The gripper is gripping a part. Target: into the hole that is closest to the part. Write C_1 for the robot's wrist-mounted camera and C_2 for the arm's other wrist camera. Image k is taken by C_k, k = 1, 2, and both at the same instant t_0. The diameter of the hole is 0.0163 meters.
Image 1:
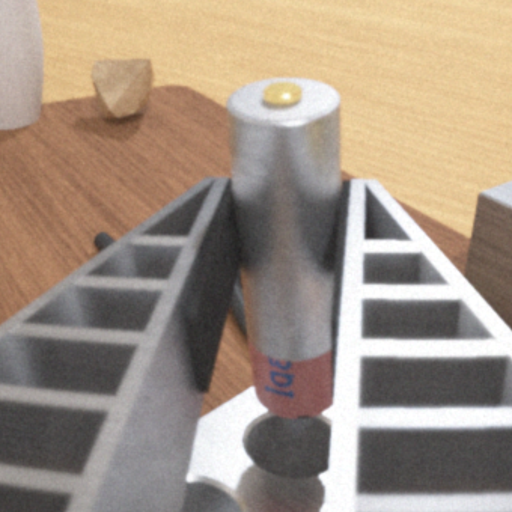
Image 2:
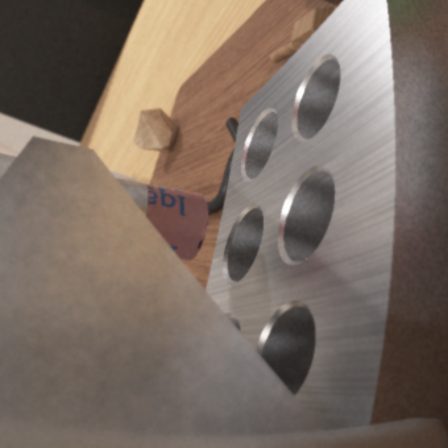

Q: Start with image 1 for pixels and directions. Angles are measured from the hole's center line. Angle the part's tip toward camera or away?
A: toward
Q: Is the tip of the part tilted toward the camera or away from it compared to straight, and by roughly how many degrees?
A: Away from the camera, 7°
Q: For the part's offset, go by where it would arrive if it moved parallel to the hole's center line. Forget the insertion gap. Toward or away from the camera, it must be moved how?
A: Toward the camera
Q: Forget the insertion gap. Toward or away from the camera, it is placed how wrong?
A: Too far away from the camera
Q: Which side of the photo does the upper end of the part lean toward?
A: The left.
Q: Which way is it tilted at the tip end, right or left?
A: right
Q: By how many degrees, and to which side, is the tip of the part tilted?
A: 5° to the right
